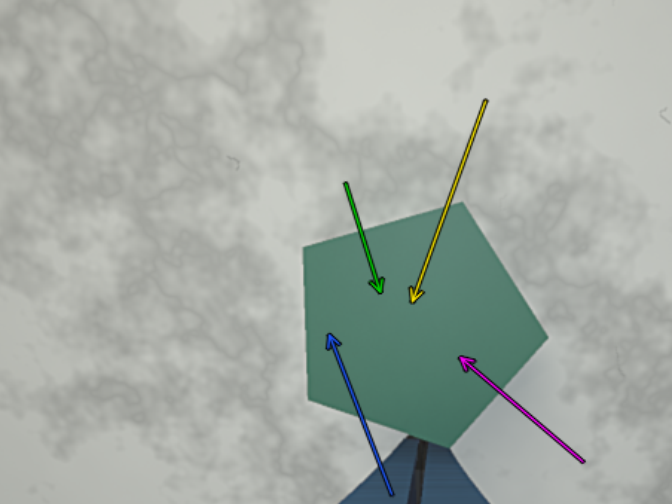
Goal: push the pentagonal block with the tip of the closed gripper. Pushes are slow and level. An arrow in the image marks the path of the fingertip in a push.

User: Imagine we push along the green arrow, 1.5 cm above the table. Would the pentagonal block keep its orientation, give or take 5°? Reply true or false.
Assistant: false

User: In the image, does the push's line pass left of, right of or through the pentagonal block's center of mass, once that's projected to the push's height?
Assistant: Left of it

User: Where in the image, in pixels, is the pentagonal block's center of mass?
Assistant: (419, 313)

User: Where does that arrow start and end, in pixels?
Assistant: From (345, 183) to (380, 291)
